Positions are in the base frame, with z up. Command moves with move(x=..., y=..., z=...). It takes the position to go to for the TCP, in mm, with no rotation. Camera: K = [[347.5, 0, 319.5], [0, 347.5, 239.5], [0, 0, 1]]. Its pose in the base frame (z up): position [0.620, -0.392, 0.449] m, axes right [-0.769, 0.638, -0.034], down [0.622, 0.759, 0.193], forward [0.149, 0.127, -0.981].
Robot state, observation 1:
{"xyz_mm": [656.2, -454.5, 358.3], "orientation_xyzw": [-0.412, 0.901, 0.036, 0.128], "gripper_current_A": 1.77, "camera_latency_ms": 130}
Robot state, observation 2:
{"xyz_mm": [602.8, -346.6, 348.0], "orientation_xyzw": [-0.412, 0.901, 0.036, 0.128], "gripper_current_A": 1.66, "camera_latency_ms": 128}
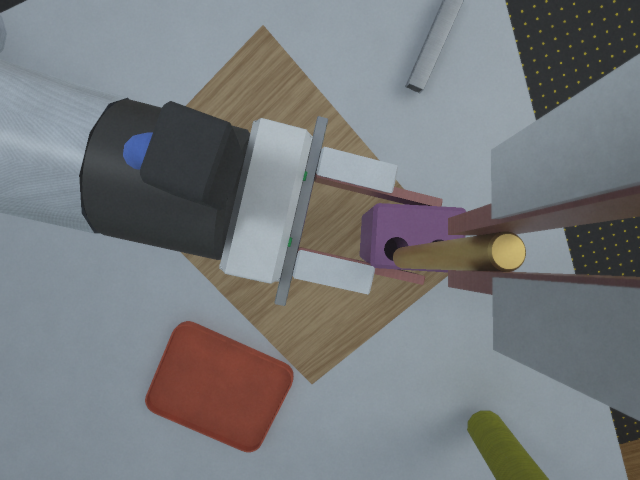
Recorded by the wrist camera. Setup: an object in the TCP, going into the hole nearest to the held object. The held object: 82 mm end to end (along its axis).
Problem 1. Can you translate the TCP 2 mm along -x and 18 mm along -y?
move(x=600.8, y=-364.6, z=348.0)
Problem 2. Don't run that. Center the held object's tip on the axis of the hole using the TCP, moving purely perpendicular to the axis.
move(x=601.5, y=-350.3, z=347.3)
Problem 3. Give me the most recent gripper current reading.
1.66 A
